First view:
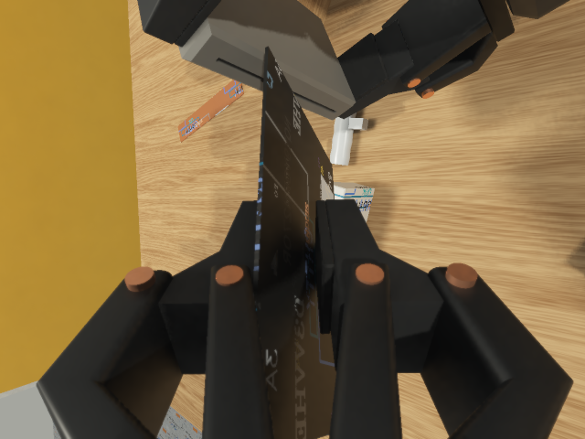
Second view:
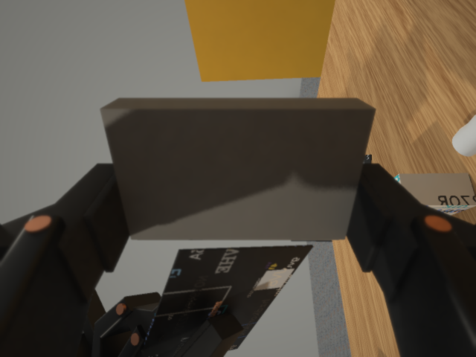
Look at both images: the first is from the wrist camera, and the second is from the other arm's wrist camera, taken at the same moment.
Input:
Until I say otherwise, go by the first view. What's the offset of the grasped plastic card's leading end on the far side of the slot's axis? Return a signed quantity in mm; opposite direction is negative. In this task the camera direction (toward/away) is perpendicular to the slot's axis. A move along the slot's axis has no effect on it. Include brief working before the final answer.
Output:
The first view: tip at [305, 117], slot at [287, 91]
The second view: tip at [255, 247], slot at [240, 228]
Let g be the gap along the axis, d the offset away from the first view's camera, and s the offset to the right in the first view
s ≈ 2.3 mm
In the first view it looks 9.3 mm out along the axis: 0.82 g + 0.57 d - 0.01 s = 9.3
In the second view it looks 5.0 mm across the axis (right is positive): 0.86 d + 0.51 s = 5.0
Solving: g = 8.3 mm, d = 4.4 mm
Answer: 4.4
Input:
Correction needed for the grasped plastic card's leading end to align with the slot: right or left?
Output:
Left
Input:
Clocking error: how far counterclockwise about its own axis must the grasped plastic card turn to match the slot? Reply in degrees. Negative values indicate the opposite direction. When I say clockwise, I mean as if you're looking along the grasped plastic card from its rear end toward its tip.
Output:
21
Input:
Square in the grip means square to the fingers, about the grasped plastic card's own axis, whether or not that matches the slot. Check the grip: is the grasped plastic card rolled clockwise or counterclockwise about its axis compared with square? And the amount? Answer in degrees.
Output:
Counterclockwise, 22 degrees
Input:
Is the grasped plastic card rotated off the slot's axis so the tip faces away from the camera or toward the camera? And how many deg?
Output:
Away, 16 degrees
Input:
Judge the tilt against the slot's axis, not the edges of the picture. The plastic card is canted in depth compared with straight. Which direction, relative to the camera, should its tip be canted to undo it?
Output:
Toward the camera
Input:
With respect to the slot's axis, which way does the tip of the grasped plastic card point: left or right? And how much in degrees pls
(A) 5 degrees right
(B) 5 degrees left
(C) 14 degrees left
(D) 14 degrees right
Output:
D
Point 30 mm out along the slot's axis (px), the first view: [318, 176]
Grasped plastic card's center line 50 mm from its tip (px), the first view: [309, 267]
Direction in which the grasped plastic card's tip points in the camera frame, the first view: [0.00, -0.89, 0.46]
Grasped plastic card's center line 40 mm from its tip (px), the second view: [218, 309]
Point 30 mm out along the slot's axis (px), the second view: [240, 290]
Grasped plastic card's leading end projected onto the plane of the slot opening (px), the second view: [255, 228]
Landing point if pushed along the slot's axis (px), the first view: [297, 96]
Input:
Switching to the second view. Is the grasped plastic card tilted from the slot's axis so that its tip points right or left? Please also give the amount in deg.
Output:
Right, 21 degrees
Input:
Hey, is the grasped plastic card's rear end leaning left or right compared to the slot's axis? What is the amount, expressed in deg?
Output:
Left, 21 degrees
